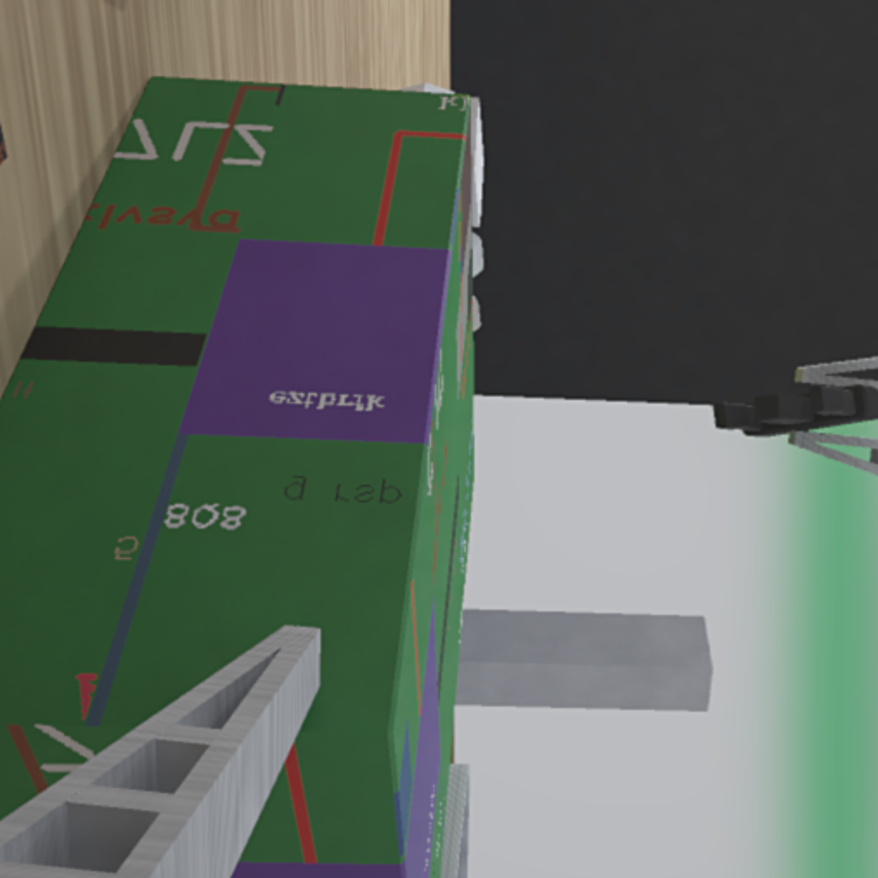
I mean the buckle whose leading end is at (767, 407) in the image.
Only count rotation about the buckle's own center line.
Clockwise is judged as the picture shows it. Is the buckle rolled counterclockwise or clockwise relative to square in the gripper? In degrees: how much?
Counterclockwise, 15°

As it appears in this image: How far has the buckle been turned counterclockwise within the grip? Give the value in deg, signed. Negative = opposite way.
15

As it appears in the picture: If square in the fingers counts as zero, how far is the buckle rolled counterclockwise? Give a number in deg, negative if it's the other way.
15
